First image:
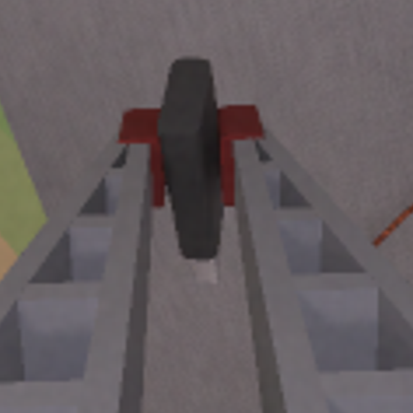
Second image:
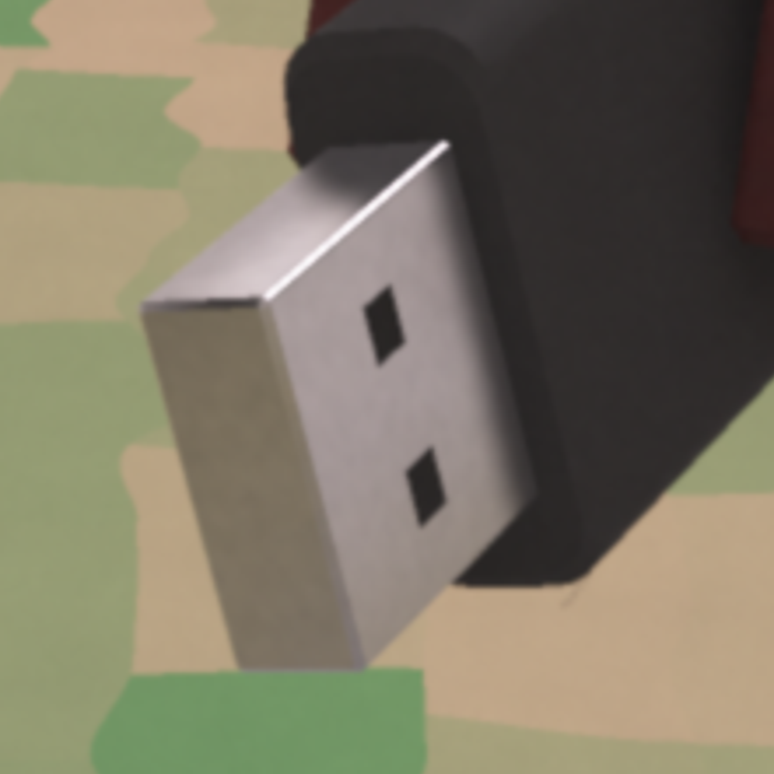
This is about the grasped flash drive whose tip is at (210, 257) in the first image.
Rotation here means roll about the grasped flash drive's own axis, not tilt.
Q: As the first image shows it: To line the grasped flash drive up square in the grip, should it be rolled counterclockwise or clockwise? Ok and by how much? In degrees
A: 10 degrees counterclockwise
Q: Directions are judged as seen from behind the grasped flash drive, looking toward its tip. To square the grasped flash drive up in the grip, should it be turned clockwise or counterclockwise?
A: Counterclockwise
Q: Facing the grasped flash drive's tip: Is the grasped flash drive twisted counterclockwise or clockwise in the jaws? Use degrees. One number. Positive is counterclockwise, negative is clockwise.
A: 10
